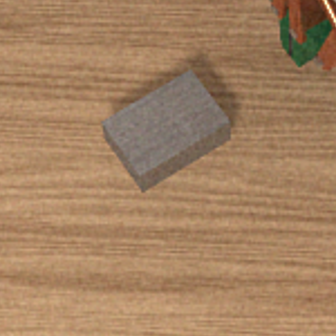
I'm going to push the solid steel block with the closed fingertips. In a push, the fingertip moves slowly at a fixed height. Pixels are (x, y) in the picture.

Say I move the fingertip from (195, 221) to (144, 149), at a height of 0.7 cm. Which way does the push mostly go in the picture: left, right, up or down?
up

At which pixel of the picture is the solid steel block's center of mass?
(166, 130)

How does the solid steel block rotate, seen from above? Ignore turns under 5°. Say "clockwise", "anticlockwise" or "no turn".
clockwise
